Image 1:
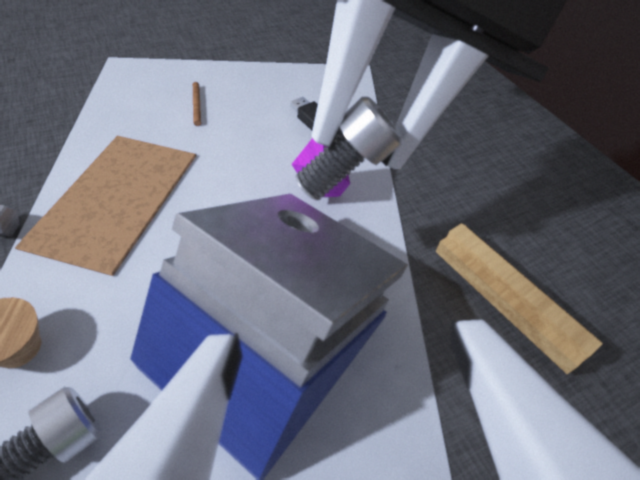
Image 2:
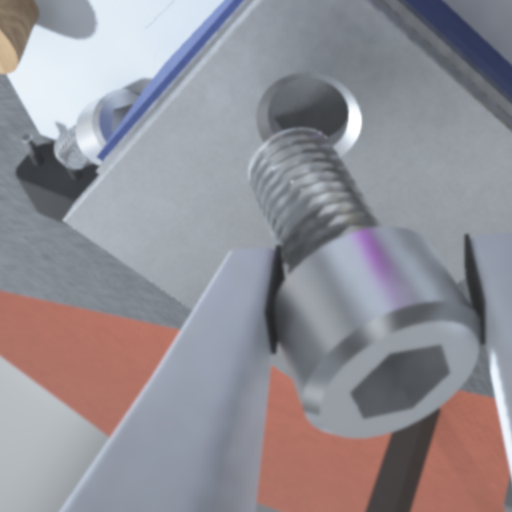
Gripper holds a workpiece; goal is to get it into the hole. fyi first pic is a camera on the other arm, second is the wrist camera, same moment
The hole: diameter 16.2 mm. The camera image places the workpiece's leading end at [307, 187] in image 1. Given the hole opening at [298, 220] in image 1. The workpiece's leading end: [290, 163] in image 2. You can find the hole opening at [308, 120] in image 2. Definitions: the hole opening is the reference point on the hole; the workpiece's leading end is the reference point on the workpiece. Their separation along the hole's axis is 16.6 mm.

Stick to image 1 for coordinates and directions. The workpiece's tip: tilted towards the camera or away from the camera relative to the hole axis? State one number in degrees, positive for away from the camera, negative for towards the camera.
4

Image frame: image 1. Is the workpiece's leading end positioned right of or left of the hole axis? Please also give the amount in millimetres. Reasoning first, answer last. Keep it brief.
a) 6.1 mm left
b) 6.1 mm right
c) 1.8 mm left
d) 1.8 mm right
Tip at [307, 187], hole at [298, 220]
Gap along the axis ≈ 16.6 mm
Pushed straight in, it lands at [294, 219]
Its miss has a component of 3.9 px left
Scale that way ≈ 2.19 px/mm
Offset = 3.9 / 2.19 = 1.8 mm
Final answer: c

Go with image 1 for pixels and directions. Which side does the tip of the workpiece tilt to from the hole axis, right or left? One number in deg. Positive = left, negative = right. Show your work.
Tip at [307, 187]
30 mm back along its center line: [358, 142]
If it were straight, that would be at [333, 123]
The difference has a component of 30.2 px right
At about 2.42 px/mm, that's 30.2 / 2.42 = 12.5 mm
Its back end leans asin(12.5 / 30) = 25° that way, so its tip points left
Final answer: 25

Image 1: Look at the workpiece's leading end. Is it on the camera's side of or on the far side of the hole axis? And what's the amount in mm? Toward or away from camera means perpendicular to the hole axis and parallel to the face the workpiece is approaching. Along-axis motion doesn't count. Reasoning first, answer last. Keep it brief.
Image 1: tip at [307, 187], hole at [298, 220]
Image 2: tip at [290, 163], hole at [308, 120]
Let g be the gap along the axis, d the offset away from image 1's camera, and s the offset to the right in image 1
s ≈ -1.8 mm
In image 1 it looks 15.1 mm out along the axis: 0.93 g + 0.37 d = 15.1
In image 2 it looks 7.7 mm out along the axis: 0.44 g - 0.89 d + 0.13 s = 7.7
Solving: g = 16.5 mm, d = -0.7 mm
Final answer: Camera's side, 0.7 mm

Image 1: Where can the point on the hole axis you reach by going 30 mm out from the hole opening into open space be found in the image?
[322, 160]

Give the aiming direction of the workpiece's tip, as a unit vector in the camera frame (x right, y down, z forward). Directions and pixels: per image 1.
[-0.71, 0.58, 0.39]

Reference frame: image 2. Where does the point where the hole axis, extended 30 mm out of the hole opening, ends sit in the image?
[295, 204]

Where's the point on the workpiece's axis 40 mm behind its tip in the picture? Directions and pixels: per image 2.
[386, 352]

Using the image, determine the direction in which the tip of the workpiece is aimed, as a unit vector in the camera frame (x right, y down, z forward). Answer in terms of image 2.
[-0.35, -0.54, 0.77]

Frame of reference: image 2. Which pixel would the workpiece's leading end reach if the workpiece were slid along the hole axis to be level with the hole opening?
[298, 121]
